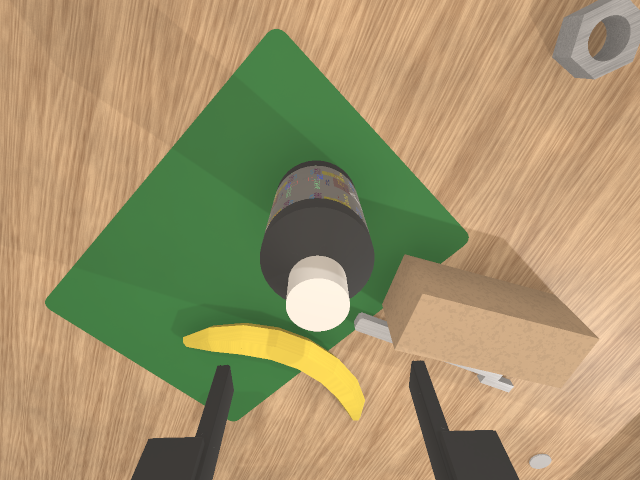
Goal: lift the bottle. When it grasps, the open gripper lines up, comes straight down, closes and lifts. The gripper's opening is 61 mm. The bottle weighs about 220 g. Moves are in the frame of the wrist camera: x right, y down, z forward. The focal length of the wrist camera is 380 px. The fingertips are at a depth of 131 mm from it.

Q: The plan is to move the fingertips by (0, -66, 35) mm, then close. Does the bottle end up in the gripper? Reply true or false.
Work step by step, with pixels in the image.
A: Open fingertips: (251, 195) and (391, 192)
Their height above the table: 113 mm
Way in: clear.
Between the pads: nothing. They close 24 mm to the side of it.
Answer: false

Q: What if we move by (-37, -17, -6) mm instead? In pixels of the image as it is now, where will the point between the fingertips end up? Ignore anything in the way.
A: (209, 330)

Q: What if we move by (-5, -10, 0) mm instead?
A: (307, 345)

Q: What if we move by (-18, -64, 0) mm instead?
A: (269, 190)

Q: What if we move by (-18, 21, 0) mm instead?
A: (268, 436)
